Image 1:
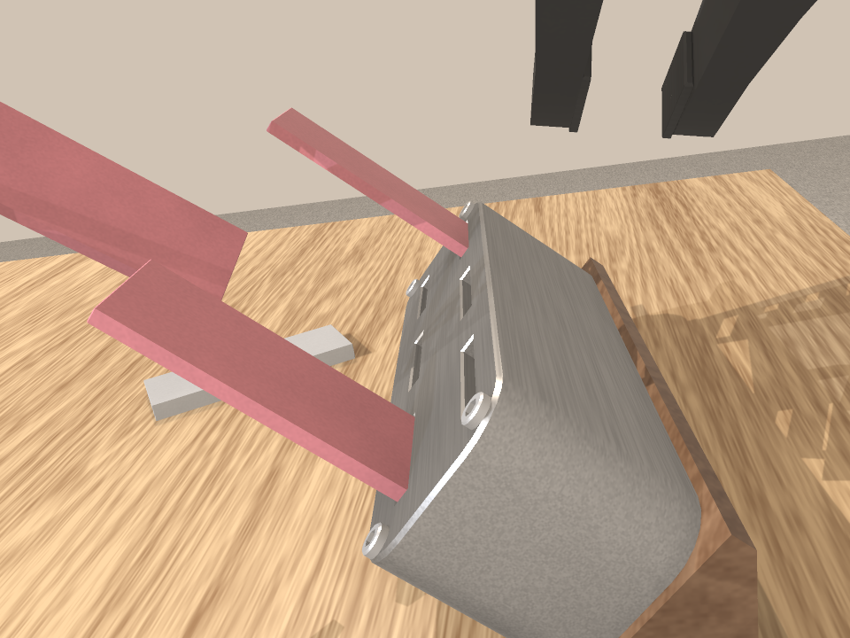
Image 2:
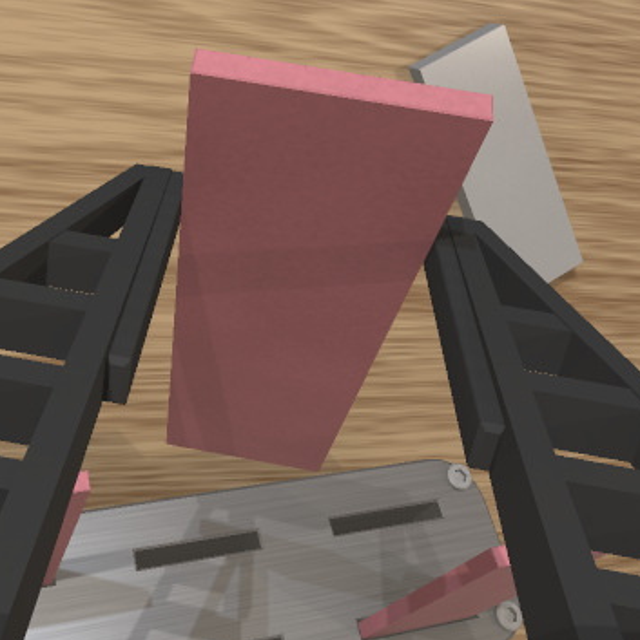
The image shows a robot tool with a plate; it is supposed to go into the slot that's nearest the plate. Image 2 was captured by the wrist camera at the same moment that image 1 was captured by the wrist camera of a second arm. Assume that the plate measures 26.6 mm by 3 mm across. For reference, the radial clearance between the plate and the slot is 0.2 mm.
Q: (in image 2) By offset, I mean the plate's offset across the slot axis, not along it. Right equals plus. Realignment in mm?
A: 3 mm

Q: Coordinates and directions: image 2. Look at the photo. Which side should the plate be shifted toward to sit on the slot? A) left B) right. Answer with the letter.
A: B

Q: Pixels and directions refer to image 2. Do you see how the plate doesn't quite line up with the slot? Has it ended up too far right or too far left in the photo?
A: It's ended up too far left.

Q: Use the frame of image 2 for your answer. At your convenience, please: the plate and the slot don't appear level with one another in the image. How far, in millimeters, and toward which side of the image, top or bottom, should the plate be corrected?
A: Toward the bottom, 5 mm

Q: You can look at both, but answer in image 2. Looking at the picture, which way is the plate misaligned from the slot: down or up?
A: Up

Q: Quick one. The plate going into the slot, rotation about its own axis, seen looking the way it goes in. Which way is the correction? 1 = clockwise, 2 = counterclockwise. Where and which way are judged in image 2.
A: 2

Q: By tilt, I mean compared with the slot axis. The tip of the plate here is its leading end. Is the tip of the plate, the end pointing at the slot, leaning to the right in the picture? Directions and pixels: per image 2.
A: Yes

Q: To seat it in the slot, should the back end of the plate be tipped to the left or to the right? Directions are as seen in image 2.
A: right
